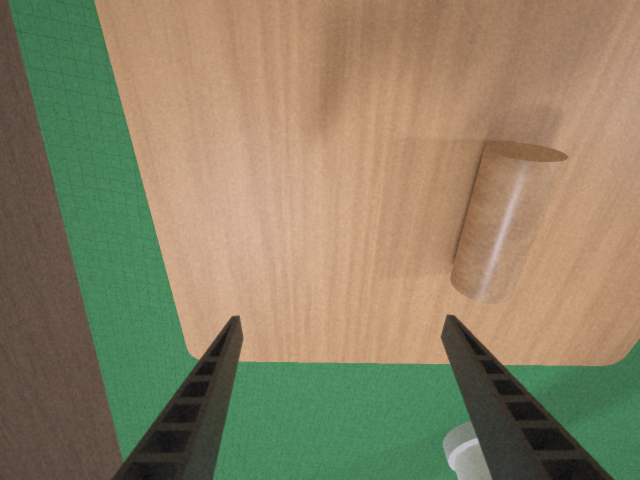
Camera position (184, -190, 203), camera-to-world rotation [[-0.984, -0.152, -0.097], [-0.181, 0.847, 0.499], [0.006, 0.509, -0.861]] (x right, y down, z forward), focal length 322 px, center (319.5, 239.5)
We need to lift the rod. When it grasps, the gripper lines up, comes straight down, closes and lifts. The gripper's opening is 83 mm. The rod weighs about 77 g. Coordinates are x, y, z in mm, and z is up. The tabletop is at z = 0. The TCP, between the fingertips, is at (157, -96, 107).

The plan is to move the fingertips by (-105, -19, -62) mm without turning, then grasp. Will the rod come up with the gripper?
No

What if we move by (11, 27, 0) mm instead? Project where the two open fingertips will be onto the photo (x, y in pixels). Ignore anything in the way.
(214, 367) and (398, 366)

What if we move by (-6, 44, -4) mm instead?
(250, 386) and (419, 385)

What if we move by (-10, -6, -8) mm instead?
(269, 305) and (464, 305)

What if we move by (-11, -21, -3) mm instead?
(275, 286) and (486, 285)
